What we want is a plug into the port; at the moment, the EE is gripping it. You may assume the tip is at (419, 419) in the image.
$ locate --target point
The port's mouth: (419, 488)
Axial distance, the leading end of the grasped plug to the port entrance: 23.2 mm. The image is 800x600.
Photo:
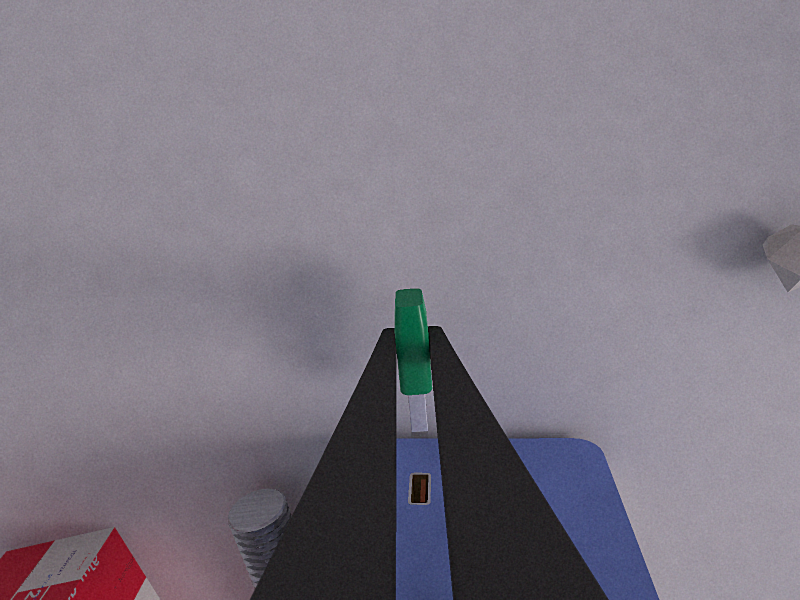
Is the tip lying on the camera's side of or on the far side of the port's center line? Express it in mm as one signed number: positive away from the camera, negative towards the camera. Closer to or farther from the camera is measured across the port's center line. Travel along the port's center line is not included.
0
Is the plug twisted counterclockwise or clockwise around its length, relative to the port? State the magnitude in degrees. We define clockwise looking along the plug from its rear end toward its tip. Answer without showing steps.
counterclockwise, 3.6°
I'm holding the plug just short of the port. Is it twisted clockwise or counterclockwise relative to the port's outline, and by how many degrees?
Counterclockwise, 3.6 degrees.
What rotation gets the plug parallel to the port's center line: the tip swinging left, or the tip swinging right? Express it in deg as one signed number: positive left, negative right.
2.0
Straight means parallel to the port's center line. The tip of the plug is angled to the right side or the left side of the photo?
It is angled to the right side.
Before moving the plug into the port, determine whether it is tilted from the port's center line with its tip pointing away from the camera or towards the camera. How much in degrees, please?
towards, 0.9°
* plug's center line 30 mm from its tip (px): (410, 320)
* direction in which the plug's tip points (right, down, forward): [0.09, 0.92, 0.38]
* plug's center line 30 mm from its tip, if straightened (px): (414, 321)
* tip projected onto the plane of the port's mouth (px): (422, 487)
